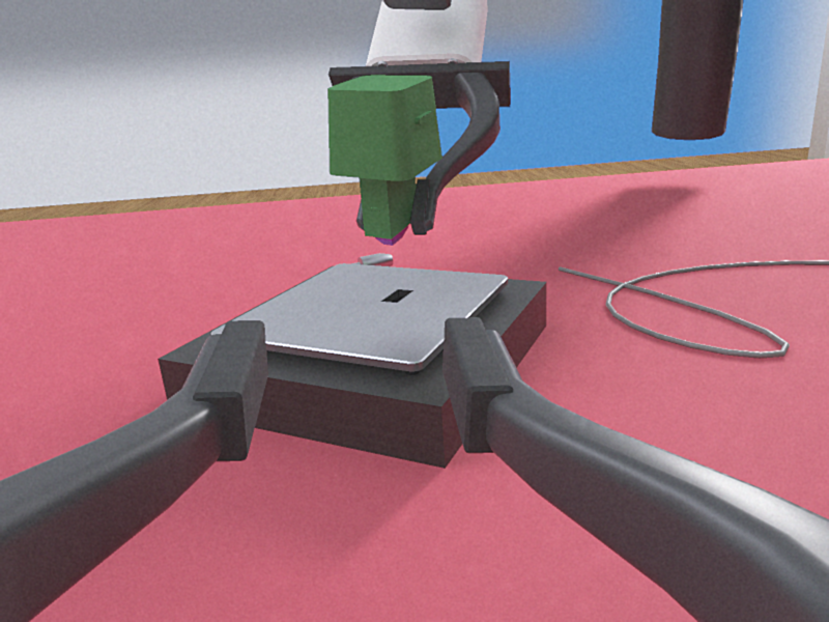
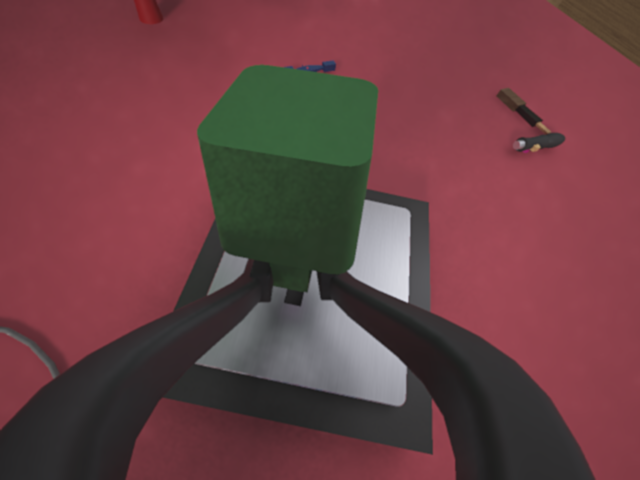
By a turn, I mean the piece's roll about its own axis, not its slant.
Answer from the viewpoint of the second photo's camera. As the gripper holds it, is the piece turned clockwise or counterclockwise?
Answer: Clockwise
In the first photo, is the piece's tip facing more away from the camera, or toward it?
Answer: Away
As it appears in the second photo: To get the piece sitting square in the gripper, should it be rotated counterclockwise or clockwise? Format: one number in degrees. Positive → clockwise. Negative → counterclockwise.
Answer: -14
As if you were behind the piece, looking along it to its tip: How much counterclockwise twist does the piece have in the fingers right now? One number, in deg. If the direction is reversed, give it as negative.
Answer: -14
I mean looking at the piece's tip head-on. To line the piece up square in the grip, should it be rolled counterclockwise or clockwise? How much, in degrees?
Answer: 14 degrees clockwise
